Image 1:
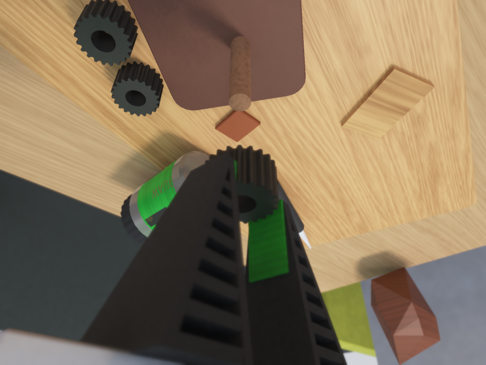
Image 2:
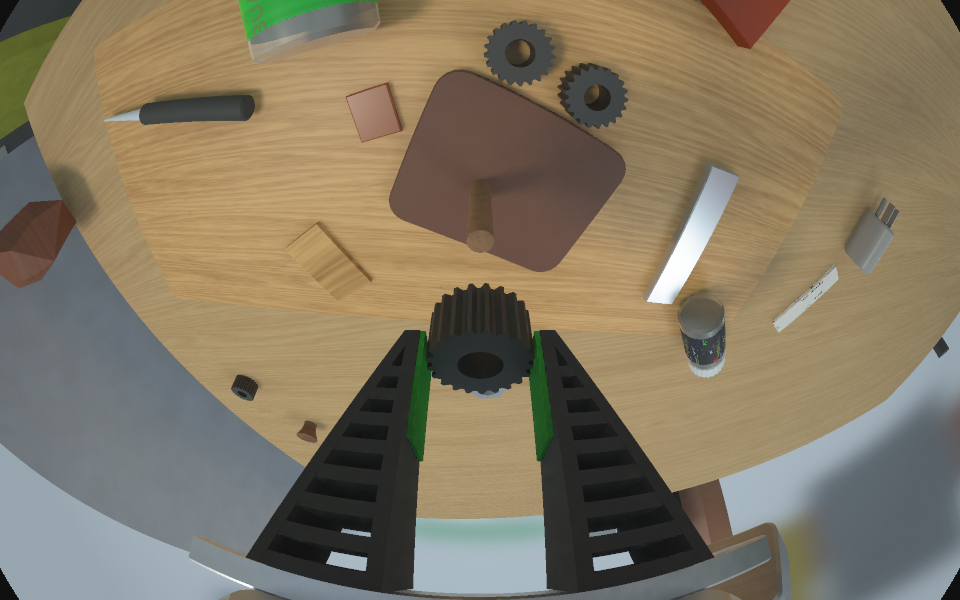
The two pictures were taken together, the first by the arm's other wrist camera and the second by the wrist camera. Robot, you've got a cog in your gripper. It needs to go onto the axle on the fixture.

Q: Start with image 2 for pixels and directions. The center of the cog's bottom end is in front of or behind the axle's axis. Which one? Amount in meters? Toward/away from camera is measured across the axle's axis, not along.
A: behind, 0.0004 m
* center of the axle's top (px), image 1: (239, 102)
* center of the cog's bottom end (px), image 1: (240, 169)
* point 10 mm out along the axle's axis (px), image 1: (239, 119)
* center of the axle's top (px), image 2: (480, 241)
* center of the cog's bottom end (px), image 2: (480, 320)
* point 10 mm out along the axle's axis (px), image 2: (480, 259)
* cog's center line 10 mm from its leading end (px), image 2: (480, 350)
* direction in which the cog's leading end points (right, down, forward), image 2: [0.00, -0.69, 0.73]
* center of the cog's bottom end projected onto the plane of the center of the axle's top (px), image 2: (480, 242)
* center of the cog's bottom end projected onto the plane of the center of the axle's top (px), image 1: (240, 102)
